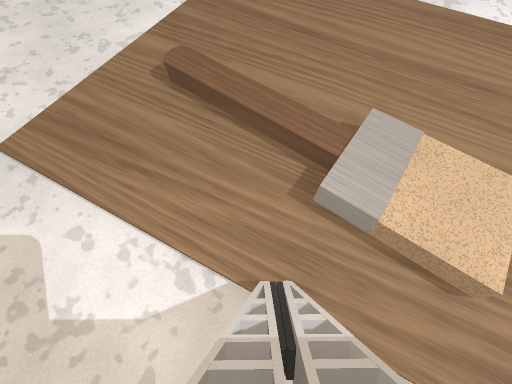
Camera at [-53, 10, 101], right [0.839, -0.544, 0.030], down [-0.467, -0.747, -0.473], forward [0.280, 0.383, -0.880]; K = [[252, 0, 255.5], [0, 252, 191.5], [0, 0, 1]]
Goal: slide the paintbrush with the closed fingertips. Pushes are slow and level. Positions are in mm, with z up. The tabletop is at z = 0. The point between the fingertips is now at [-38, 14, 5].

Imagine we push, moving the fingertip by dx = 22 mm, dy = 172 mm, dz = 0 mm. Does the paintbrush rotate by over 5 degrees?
No
